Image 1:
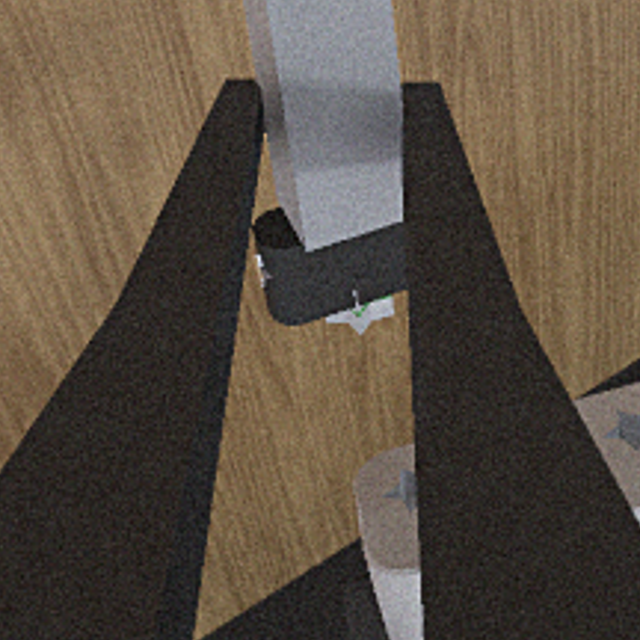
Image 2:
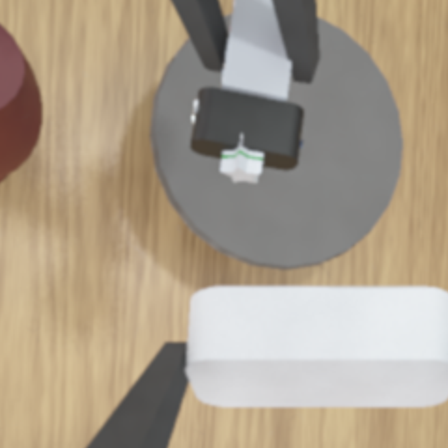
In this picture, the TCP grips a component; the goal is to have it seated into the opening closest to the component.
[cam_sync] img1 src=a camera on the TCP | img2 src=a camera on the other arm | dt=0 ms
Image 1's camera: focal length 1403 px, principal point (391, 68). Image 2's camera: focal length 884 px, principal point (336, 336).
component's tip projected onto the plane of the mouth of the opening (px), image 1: (412, 506)
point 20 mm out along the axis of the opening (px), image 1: (387, 380)
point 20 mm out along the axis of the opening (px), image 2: (245, 241)
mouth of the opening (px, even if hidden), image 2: (241, 320)
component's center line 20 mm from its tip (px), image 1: (343, 197)
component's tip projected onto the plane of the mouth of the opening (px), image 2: (234, 313)
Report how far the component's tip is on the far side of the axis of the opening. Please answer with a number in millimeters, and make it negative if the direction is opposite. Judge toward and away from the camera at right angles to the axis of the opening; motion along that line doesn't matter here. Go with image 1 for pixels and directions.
-4
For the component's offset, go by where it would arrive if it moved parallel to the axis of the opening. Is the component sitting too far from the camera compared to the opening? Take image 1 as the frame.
No
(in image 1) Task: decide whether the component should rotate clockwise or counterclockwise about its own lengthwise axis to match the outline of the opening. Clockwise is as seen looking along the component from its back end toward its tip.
clockwise
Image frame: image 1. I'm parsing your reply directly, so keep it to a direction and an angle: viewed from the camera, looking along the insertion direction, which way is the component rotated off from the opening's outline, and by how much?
counterclockwise 13°
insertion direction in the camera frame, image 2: [0.00, 0.92, -0.40]
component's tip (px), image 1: (359, 311)
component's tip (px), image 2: (241, 175)
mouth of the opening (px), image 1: (416, 487)
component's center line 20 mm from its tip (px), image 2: (252, 97)
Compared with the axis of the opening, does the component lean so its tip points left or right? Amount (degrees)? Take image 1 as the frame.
6° left
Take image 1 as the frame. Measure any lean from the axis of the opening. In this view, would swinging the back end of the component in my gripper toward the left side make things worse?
No
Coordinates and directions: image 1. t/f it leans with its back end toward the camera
true
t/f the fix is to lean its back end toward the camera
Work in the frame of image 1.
false
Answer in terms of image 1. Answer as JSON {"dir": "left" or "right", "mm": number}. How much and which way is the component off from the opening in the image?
{"dir": "left", "mm": 1}
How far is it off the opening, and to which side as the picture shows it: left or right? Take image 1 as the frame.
1 mm to the left
